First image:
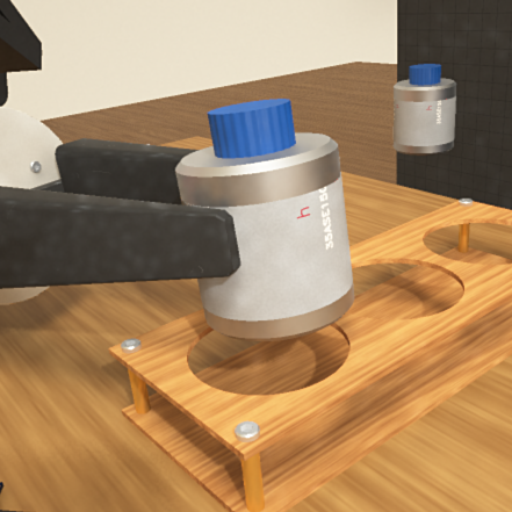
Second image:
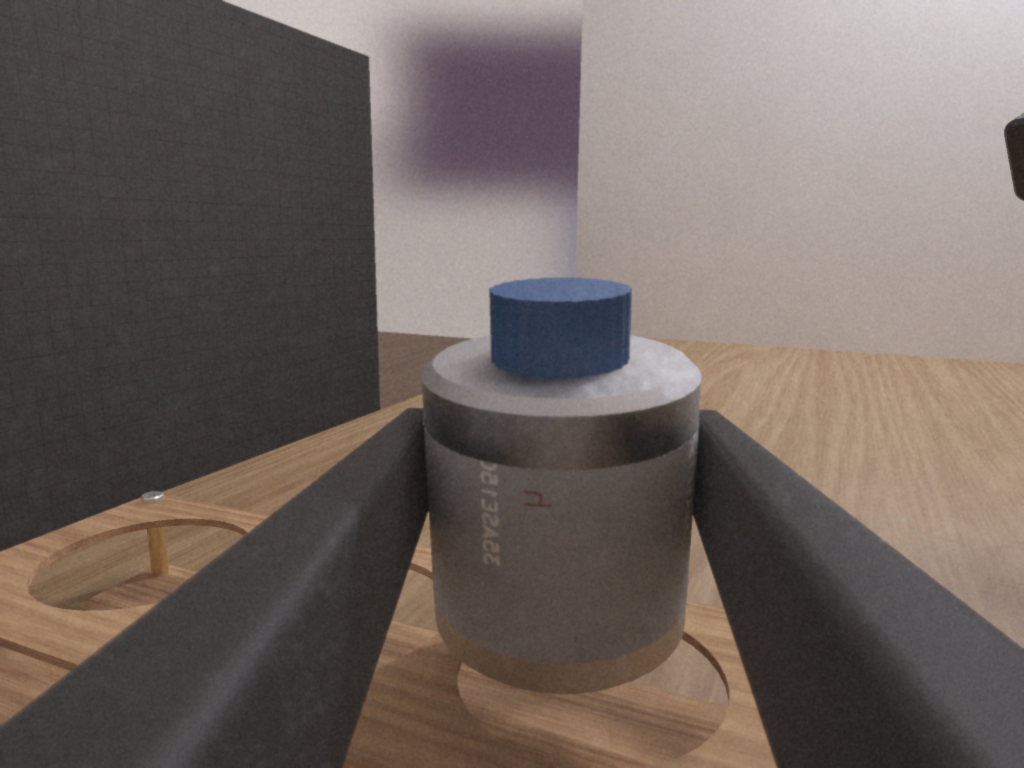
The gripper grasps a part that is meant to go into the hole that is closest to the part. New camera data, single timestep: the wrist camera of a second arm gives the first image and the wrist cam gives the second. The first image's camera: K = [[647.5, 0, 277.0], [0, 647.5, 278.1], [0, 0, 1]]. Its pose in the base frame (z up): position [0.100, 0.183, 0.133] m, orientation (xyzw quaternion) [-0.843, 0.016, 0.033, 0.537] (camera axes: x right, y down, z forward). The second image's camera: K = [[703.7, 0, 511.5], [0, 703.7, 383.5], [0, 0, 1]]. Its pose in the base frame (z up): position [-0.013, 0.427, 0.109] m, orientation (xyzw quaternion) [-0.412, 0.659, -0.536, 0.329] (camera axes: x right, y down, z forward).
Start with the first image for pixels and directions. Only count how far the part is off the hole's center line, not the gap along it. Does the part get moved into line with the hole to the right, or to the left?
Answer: left

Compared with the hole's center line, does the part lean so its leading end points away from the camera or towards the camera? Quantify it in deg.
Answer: 3.9 degrees towards

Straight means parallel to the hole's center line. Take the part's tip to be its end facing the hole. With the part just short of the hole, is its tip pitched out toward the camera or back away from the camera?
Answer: Out toward the camera

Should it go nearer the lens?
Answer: Yes

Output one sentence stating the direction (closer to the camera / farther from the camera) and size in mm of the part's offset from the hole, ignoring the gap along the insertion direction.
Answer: The part is 4 mm farther from the camera.

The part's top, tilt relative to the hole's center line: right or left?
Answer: left

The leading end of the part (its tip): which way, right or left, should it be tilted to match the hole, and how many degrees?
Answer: Left, 3.9°
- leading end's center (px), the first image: (280, 309)
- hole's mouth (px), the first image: (268, 347)
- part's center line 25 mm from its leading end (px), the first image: (268, 234)
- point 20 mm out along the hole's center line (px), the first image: (263, 290)
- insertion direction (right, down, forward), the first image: [0.07, 0.90, 0.42]
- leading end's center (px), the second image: (558, 613)
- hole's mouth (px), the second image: (590, 670)
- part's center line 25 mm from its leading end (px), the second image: (559, 496)
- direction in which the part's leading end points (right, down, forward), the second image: [0.02, 0.95, 0.30]
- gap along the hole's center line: 11 mm
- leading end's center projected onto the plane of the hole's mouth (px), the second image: (557, 664)
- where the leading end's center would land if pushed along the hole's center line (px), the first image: (282, 339)
